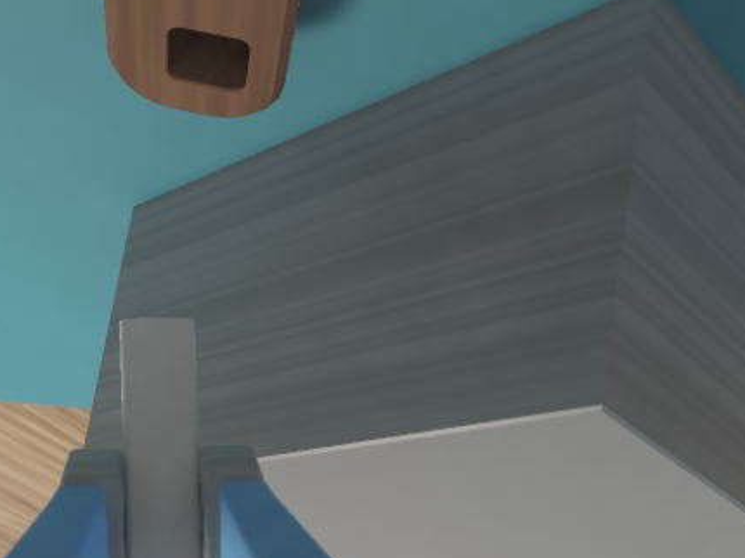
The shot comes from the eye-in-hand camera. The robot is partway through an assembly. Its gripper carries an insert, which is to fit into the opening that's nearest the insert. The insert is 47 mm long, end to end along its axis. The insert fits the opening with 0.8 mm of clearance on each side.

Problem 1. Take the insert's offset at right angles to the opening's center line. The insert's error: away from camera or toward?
Away from the camera.
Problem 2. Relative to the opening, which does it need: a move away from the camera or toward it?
toward
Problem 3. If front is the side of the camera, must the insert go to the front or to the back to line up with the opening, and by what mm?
To the front, 3.2 mm.
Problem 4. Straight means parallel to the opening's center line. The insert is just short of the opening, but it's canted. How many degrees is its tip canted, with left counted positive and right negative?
+13°
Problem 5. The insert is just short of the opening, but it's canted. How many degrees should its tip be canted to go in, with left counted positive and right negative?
-13°
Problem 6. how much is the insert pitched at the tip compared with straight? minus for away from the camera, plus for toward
+3°
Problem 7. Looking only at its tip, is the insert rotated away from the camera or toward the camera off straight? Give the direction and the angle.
Toward the camera, 3°
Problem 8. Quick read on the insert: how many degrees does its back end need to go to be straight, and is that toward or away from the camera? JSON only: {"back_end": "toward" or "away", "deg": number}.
{"back_end": "toward", "deg": 3}
